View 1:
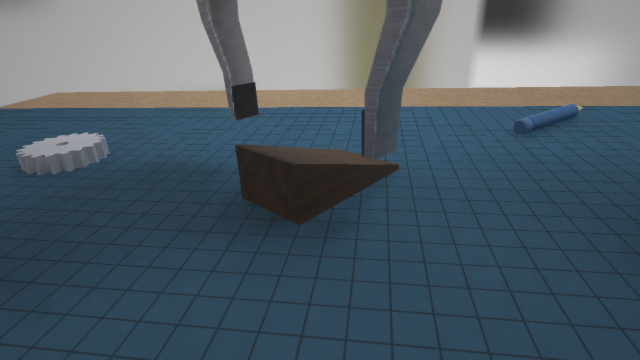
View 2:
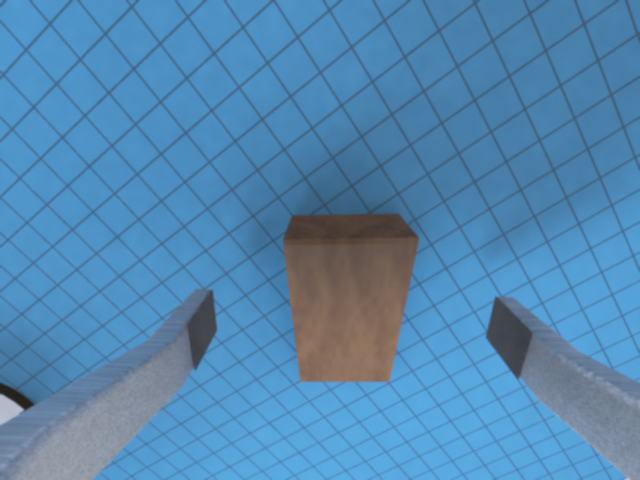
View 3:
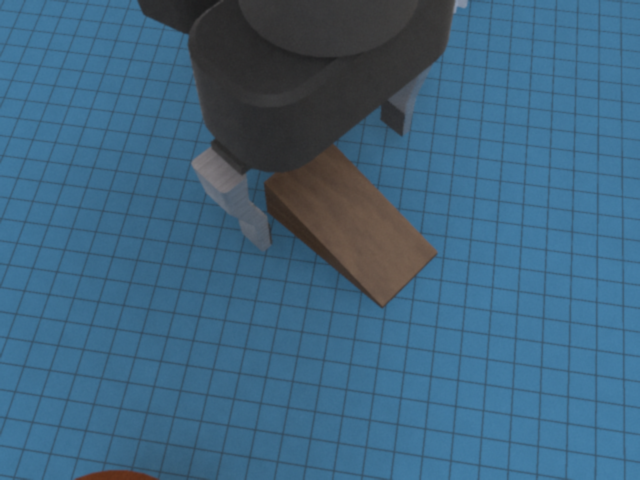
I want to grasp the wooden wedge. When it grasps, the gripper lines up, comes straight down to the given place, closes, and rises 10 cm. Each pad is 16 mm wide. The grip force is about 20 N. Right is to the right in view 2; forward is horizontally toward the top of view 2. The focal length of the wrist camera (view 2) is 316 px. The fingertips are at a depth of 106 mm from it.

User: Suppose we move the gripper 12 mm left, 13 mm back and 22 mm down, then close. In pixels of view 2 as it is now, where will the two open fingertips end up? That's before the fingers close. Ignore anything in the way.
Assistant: (206, 307) and (428, 313)

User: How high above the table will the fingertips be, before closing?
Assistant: 12 mm

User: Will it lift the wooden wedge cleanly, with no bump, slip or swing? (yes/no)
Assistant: yes
